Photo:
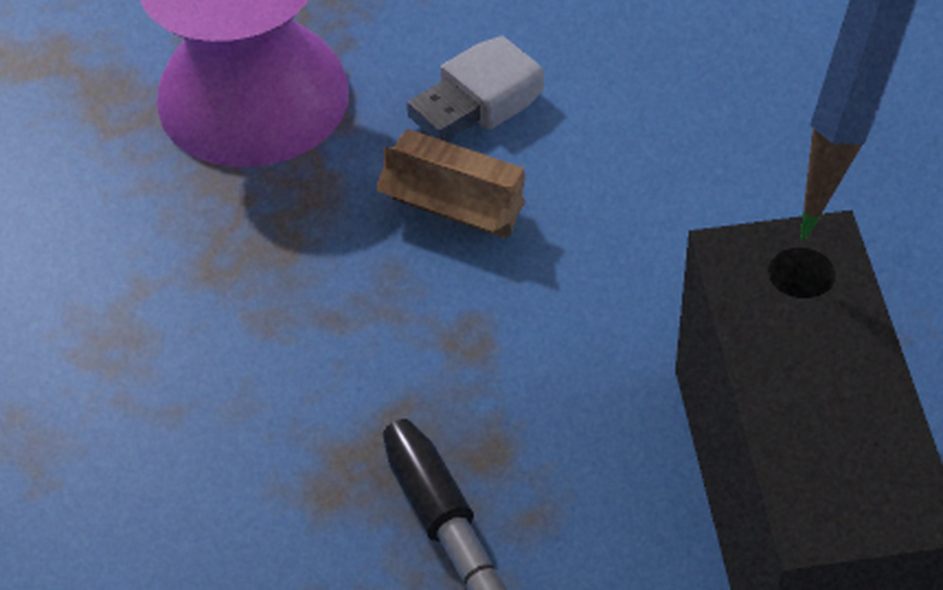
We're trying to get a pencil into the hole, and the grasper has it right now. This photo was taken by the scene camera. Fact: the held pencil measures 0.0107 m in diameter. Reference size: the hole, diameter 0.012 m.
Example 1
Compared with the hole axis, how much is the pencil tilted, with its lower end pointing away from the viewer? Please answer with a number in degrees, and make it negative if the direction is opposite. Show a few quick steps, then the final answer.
Lower end at (803, 237)
30 mm back along its center line: (852, 93)
If it were straight, that would be at (828, 105)
The difference has a component of 18.1 px away from the viewer
At about 4.39 px/mm, that's 18.1 / 4.39 = 4.1 mm
Its rear end leans asin(4.1 / 30) = 8° that way, so its lower end points toward the viewer
Answer: -8

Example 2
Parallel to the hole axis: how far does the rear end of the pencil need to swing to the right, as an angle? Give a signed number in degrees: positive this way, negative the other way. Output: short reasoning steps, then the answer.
Lower end at (803, 237)
30 mm back along its center line: (852, 93)
If it were straight, that would be at (828, 105)
The difference has a component of 21.1 px to the right
At about 6.38 px/mm, that's 21.1 / 6.38 = 3.3 mm
Its rear end leans asin(3.3 / 30) = 6° that way, so its lower end points to the left
Answer: -6

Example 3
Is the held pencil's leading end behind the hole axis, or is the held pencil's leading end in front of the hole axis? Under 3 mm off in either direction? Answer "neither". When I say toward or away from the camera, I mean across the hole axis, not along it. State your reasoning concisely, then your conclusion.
Lower end at (803, 237), hole at (801, 272)
Gap along the axis ≈ 7.6 mm
Pushed straight in, it lands at (798, 267)
Its miss has a component of 4.9 px away from the viewer
Scale that way ≈ 4.23 px/mm
Offset = 4.9 / 4.23 = 1.2 mm
Answer: neither

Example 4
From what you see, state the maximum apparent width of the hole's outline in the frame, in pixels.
68 px

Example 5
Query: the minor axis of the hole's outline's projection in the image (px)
51 px

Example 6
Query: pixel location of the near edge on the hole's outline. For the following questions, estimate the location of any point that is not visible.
(797, 297)

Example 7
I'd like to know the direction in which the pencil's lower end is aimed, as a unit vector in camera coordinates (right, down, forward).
[-0.12, 0.61, 0.78]
